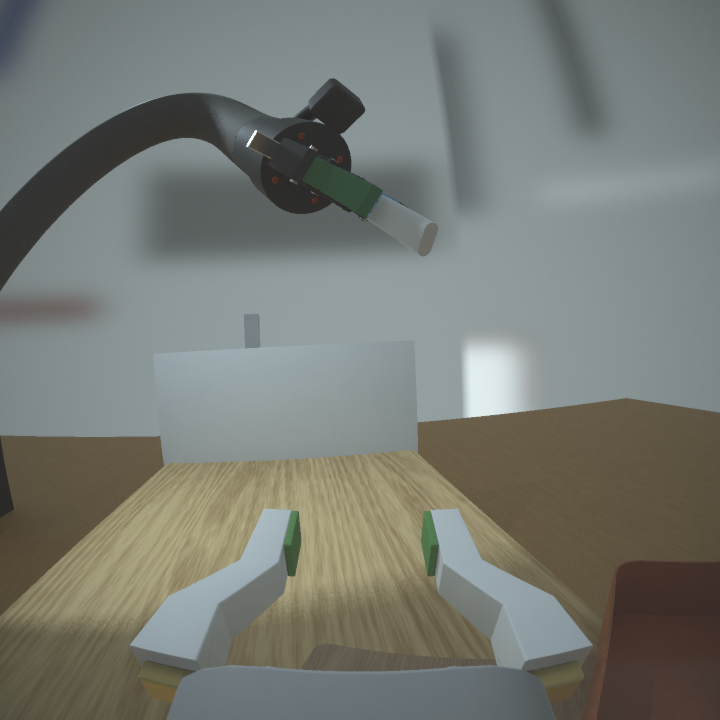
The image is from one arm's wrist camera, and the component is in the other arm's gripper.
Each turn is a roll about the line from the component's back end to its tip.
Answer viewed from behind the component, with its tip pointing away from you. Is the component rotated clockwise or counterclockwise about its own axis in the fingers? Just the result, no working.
Clockwise
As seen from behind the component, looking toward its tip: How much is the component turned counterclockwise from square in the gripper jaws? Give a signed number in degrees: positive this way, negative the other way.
-19
